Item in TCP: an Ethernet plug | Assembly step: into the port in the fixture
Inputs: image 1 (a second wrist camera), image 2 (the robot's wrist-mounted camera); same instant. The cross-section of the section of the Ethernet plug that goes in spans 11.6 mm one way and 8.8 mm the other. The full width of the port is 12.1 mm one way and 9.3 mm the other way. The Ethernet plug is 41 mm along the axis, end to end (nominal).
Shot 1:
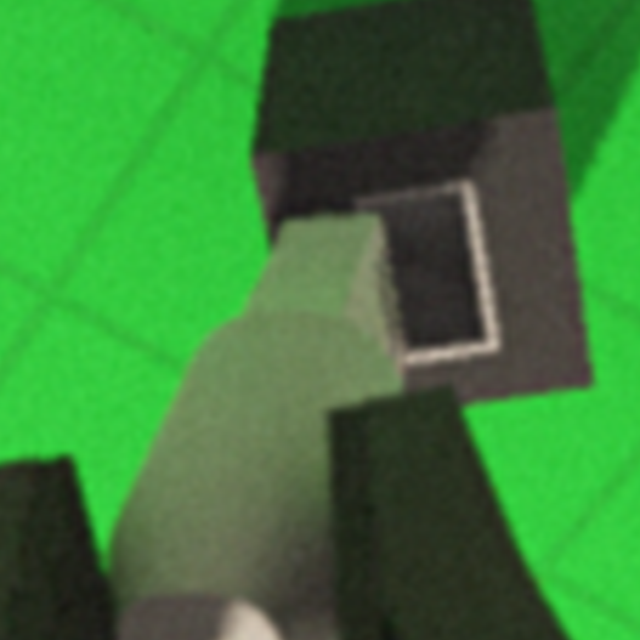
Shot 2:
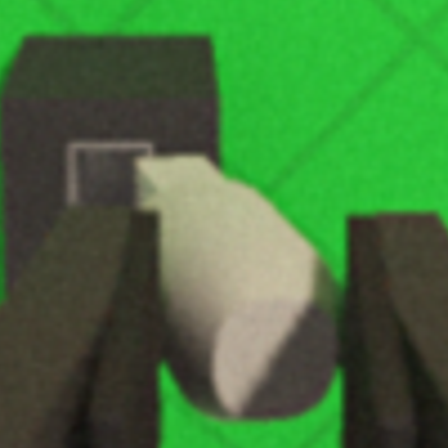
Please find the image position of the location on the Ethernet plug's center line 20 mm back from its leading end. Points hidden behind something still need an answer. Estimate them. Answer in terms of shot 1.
(285, 450)
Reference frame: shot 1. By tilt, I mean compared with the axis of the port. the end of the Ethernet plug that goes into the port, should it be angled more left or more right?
left
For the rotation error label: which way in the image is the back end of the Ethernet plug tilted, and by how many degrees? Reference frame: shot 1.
Left, 10.3°
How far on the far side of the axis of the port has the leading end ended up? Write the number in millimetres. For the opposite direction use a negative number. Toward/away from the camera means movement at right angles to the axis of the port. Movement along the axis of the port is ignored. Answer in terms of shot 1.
0.5
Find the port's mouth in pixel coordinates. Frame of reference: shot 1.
(427, 275)
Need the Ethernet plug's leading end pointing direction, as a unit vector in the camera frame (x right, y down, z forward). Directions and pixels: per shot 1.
[0.22, -0.60, 0.77]
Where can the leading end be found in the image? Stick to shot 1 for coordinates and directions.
(347, 289)
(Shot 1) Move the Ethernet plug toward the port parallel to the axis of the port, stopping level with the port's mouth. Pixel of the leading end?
(348, 282)
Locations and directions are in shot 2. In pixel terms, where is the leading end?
(169, 215)
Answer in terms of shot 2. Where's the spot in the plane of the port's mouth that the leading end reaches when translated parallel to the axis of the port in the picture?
(169, 211)
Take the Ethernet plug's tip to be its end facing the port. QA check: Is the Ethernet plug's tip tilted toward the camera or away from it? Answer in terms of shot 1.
The tip is tilted 4.5° toward the camera.
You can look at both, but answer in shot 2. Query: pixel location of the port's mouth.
(111, 207)
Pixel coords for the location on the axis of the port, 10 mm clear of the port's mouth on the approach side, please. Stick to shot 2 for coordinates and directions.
(108, 241)
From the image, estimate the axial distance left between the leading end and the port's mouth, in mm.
1.2
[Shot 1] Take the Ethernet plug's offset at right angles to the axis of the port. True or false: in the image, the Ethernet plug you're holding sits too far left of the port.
True
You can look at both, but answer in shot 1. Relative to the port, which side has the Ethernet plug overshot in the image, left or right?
Left
